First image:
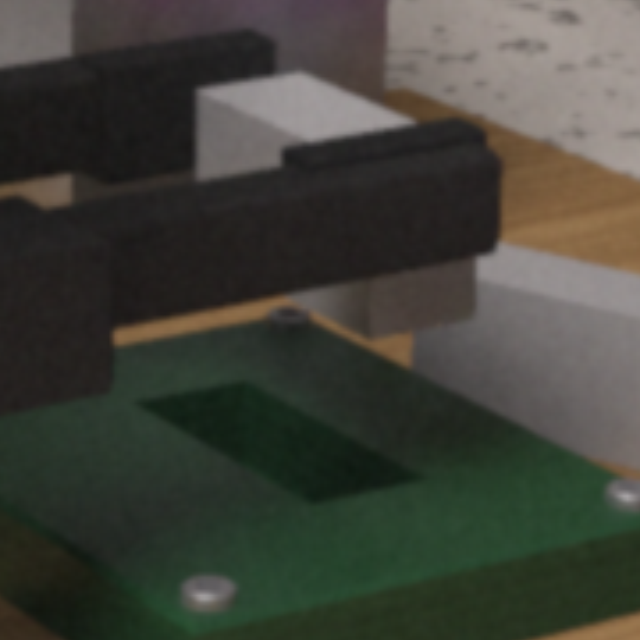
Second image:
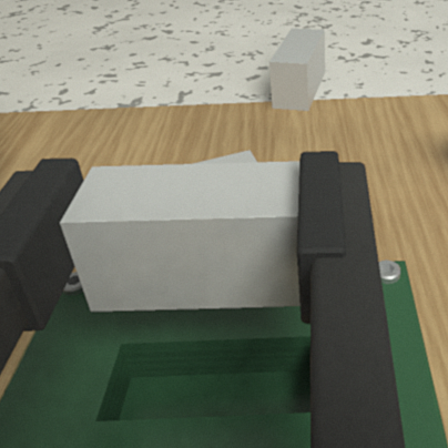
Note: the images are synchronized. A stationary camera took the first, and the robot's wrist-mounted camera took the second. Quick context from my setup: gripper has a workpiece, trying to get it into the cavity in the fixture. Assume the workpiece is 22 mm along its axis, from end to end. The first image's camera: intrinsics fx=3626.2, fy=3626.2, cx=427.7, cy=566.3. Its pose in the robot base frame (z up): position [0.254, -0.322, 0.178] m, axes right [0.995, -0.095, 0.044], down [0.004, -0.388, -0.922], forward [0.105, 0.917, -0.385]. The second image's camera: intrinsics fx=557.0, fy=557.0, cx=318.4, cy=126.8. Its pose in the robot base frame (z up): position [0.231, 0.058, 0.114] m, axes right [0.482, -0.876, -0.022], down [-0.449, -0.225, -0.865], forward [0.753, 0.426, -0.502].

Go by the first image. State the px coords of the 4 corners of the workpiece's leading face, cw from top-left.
(197, 252), (300, 232), (475, 318), (369, 341)
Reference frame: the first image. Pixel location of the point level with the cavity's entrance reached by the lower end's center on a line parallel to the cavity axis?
(328, 428)
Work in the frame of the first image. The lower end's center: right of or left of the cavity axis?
Right
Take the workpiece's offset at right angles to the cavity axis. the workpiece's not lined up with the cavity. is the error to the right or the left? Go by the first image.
to the right
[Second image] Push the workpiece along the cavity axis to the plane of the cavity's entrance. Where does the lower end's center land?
(215, 342)
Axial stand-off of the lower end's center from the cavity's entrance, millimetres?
19.6 mm
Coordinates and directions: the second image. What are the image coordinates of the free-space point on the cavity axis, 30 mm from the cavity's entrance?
(191, 267)
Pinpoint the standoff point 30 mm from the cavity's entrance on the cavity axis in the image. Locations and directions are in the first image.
(283, 216)
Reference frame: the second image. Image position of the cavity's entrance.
(211, 375)
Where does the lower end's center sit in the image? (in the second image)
(204, 276)
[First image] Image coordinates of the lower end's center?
(333, 284)
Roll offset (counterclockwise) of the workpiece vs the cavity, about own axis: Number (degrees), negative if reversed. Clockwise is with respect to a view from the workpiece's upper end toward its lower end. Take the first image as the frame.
-1
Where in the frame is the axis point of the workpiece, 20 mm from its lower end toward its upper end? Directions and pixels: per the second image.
(190, 198)
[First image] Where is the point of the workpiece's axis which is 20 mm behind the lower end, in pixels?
(335, 134)
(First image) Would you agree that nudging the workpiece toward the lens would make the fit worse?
No
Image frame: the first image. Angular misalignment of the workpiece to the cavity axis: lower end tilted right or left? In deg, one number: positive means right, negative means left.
1
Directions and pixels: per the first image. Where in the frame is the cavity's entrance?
(276, 440)
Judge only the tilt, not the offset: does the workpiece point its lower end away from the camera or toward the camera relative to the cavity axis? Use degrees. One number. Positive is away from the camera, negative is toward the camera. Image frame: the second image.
1
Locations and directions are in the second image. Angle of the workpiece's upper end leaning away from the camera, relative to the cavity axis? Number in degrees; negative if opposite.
-1
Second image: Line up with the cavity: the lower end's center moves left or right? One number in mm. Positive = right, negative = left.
-2.0
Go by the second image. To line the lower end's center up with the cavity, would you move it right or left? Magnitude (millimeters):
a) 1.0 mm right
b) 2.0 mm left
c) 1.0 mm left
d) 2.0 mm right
b
